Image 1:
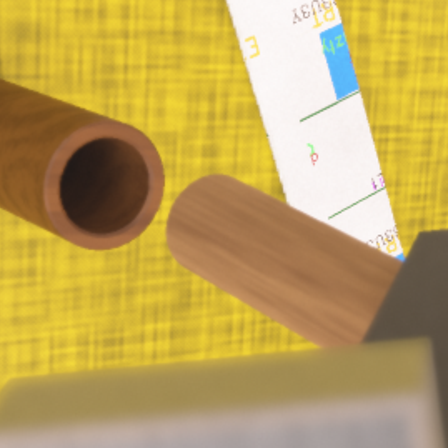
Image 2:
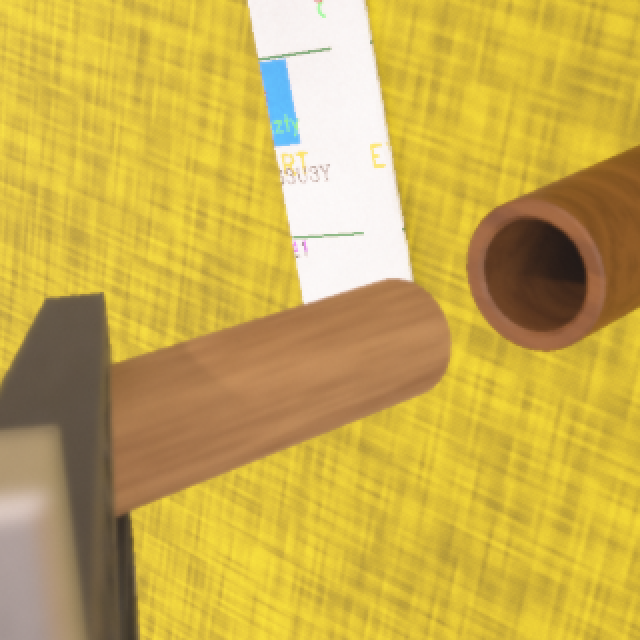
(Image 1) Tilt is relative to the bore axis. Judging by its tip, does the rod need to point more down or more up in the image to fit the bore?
down
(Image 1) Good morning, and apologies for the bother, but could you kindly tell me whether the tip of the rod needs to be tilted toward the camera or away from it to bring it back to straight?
Away
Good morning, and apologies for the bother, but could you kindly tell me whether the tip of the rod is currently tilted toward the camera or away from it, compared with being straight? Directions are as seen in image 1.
Toward
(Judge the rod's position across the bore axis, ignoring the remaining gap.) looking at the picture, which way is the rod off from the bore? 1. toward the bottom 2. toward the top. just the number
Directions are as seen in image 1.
2
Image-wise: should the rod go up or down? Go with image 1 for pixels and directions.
Down
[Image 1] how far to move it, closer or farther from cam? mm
closer, 0.9 mm
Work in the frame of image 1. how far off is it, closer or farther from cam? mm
farther, 0.9 mm
